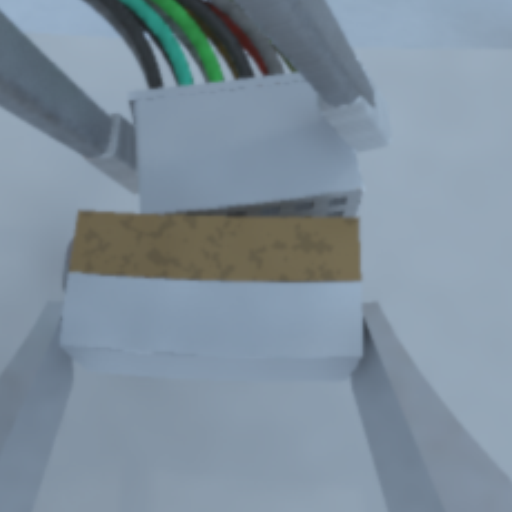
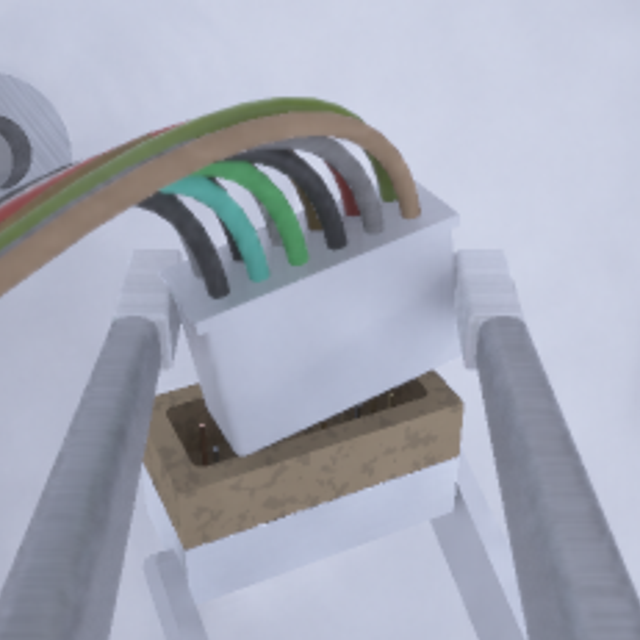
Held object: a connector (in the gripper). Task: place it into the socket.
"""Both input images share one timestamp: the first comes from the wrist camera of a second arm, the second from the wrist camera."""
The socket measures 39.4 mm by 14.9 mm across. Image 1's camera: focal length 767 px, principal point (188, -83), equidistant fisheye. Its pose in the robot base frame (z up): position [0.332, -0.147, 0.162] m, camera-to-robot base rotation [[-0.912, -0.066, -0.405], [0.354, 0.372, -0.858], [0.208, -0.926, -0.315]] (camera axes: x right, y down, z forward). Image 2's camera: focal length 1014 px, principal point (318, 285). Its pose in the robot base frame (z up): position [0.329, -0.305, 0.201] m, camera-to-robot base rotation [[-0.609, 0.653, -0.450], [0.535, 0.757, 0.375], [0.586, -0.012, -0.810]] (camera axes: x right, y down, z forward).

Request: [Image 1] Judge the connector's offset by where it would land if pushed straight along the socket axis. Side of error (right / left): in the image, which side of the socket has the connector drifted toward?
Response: Right

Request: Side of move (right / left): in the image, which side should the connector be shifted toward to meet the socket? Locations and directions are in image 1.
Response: Left

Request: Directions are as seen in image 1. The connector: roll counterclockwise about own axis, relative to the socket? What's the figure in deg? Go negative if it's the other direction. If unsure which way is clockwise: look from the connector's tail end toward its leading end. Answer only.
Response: 0.8

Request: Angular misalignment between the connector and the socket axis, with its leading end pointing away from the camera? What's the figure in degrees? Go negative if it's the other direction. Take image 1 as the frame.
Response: -2.0

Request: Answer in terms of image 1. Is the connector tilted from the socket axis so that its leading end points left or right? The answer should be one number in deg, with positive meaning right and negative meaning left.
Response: 9.1

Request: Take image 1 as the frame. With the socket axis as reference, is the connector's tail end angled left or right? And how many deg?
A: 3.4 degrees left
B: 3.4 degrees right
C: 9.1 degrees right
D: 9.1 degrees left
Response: D

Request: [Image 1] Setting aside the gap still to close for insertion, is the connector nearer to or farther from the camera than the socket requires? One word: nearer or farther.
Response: nearer

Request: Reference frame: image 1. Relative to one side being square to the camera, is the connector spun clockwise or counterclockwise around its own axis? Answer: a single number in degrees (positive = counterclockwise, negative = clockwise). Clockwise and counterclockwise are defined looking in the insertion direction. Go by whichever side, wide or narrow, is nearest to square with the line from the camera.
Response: 3.6

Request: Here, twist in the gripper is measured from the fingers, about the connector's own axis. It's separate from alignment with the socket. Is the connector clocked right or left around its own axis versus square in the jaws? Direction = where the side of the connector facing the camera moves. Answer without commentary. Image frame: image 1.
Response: Right

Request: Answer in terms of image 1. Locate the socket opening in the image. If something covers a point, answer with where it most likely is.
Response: (219, 239)

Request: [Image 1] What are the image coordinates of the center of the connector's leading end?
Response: (253, 220)

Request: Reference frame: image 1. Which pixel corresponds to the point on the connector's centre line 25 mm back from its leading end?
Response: (236, 104)

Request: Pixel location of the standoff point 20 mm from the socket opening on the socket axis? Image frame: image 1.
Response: (225, 142)

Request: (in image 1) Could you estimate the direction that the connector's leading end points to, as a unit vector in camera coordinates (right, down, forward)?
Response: [0.09, 0.68, -0.72]

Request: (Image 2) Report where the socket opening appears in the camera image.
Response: (298, 402)

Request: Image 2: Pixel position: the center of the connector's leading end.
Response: (335, 379)

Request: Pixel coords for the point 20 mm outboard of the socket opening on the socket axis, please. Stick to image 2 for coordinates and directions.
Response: (297, 296)

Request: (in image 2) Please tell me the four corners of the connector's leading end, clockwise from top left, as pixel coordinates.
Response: (204, 404), (419, 309), (466, 354), (239, 460)

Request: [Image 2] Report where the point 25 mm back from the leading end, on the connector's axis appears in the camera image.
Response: (309, 247)

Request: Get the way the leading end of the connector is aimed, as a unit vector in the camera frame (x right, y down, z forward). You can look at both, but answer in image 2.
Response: [0.16, 0.80, 0.58]

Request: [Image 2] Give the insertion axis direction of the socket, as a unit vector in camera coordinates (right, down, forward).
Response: [0.00, 0.84, 0.55]

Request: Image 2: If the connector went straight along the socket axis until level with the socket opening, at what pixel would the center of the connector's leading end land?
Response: (335, 396)

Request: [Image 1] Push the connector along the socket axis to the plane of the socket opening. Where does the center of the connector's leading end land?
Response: (252, 237)

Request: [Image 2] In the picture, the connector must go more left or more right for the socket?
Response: More left

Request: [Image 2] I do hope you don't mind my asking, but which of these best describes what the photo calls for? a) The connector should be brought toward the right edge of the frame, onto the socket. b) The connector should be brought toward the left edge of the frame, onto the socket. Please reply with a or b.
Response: b

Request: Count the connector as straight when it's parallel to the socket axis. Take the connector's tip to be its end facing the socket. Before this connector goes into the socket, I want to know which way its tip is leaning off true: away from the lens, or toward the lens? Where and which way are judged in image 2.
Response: Away from the lens

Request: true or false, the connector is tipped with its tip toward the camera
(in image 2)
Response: false
